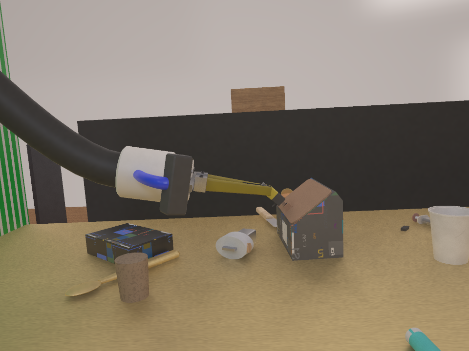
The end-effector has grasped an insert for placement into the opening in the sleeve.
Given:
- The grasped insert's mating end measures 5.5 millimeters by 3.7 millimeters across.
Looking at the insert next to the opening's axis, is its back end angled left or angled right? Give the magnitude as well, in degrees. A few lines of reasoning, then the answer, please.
Tip at x=284, y=204
30 mm back along its center line: x=269, y=192
If it were straight, that would be at x=272, y=189
The difference has a component of 3.5 px left
At about 0.68 px/mm, that's 3.5 / 0.68 = 5.1 mm
Its back end leans asin(5.1 / 30) = 10° that way, so its tip points right
So: Left, 10°
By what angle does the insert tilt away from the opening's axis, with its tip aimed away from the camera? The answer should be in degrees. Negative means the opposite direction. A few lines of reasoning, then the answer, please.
If it were straight, the insert would be seen about 74° from end-on
It's seen about 69° from end-on
Its back end leans 74 - 69 = 5° closer to the camera, so its tip points farther from the camera
So: 5
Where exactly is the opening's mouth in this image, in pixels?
x=285, y=204
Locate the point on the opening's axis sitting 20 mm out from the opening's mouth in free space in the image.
x=277, y=194
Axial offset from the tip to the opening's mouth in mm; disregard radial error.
1.2 mm
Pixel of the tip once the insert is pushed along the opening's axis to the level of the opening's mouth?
x=285, y=205
